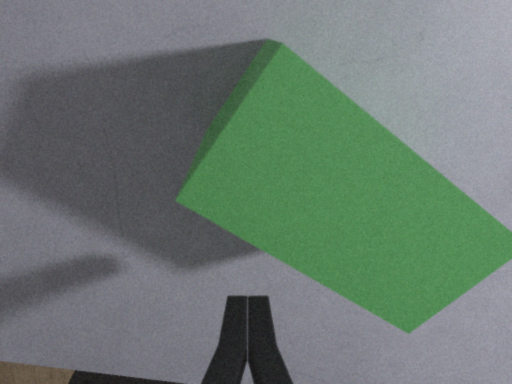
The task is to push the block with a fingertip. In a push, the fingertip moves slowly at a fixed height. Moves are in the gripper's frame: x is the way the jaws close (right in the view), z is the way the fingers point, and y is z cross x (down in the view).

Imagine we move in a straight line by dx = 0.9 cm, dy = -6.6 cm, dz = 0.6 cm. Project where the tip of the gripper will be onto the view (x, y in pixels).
(275, 158)

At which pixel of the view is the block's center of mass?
(333, 176)

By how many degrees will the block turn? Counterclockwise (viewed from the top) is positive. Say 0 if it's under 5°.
-31
